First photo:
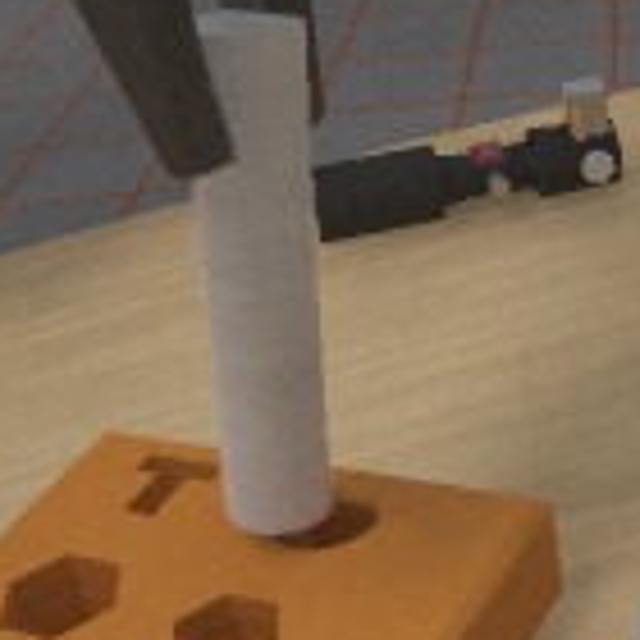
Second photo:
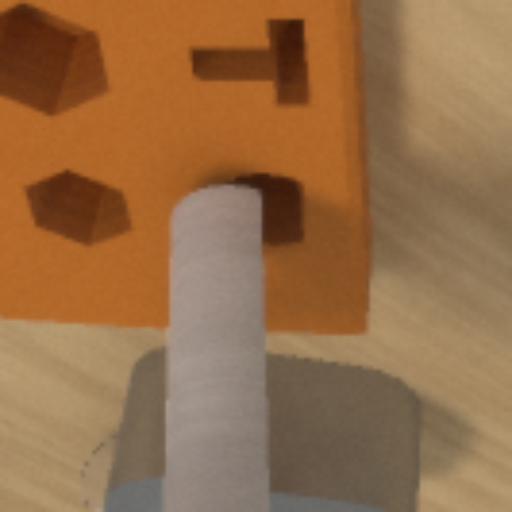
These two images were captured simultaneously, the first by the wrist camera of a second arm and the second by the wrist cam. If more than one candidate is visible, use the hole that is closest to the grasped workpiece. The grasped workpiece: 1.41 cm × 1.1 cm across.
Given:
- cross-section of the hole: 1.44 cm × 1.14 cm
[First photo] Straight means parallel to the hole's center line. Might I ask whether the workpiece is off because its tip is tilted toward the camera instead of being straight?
Yes
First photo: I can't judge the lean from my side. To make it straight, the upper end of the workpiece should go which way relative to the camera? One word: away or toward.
toward
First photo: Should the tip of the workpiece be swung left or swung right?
It should be swung right.
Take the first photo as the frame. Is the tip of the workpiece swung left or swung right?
It's swung left.
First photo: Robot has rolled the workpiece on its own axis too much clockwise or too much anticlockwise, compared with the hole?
clockwise
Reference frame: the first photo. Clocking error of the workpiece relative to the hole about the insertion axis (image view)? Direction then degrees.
CW 7 deg
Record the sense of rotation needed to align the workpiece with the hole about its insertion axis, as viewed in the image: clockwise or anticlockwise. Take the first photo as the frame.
anticlockwise
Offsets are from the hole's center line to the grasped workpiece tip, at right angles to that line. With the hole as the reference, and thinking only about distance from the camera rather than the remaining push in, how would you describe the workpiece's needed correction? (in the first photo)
Further from the camera
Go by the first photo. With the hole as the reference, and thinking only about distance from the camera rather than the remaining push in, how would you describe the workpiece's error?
Closer to the camera than the target
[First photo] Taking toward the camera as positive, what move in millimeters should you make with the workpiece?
-1.5 mm
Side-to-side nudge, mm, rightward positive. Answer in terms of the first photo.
5.5 mm
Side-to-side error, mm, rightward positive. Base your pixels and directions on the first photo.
-5.5 mm
